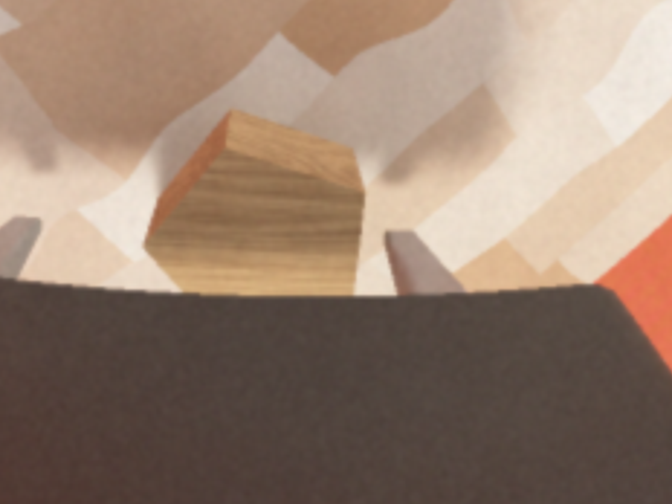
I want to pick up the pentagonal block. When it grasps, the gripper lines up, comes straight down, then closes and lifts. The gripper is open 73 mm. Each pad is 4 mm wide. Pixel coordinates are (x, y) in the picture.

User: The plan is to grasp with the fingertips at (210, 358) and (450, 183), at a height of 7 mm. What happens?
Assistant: A finger catches its edge, and pushes it aside.
